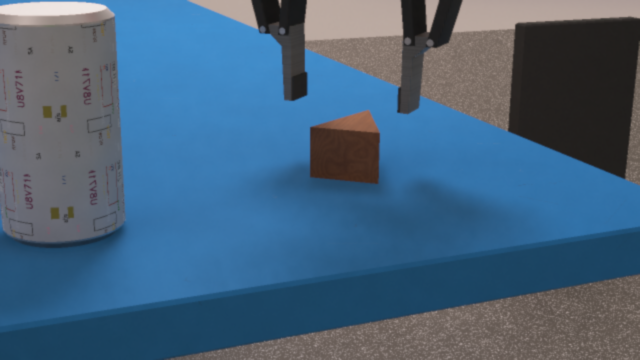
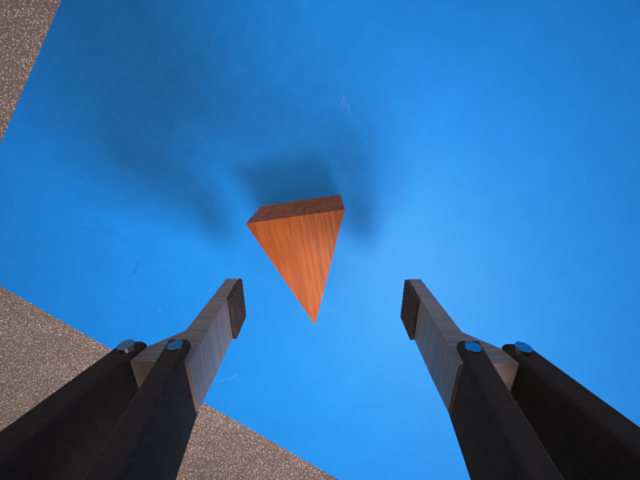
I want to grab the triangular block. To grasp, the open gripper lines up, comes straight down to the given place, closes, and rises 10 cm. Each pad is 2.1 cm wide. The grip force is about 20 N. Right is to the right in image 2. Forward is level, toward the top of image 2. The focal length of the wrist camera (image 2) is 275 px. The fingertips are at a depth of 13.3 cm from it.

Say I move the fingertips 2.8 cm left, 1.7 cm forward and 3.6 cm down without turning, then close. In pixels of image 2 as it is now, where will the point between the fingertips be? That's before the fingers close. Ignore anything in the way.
[275, 237]

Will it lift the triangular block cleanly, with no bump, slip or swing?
Yes
